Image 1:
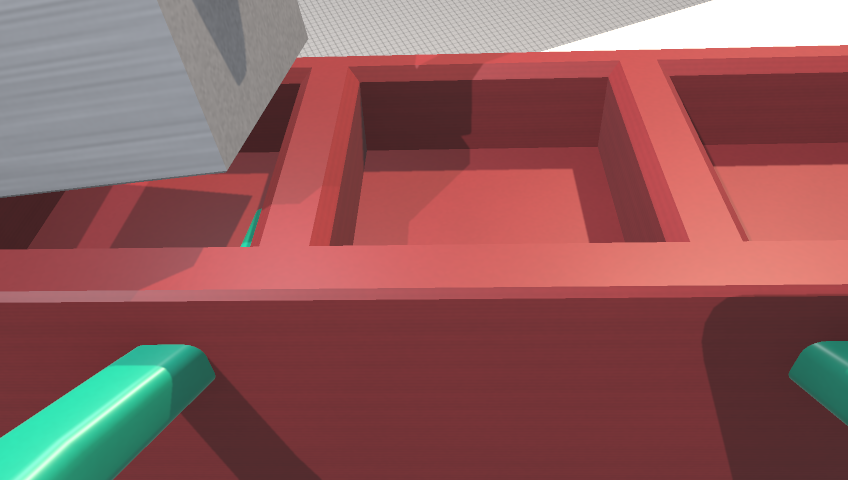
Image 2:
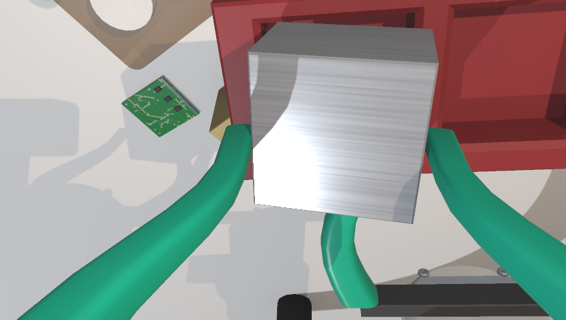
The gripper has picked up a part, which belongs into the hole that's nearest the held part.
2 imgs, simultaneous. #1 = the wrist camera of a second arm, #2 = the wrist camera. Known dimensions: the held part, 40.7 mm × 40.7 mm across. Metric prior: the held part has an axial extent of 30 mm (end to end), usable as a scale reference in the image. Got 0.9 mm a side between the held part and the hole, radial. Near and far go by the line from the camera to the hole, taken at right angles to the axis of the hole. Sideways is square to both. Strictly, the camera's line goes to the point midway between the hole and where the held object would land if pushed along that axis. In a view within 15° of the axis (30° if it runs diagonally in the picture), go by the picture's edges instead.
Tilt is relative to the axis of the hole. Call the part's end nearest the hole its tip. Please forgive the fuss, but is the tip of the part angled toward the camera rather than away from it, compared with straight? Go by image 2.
No

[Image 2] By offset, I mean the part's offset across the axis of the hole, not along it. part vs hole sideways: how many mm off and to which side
3 mm, right

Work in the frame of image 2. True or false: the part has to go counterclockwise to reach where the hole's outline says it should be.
True.

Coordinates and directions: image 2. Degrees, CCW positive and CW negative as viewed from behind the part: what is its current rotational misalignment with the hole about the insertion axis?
-4.3°

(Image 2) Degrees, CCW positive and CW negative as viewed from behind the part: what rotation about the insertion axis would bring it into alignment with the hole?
4.3°

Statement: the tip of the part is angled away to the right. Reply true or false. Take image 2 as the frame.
true
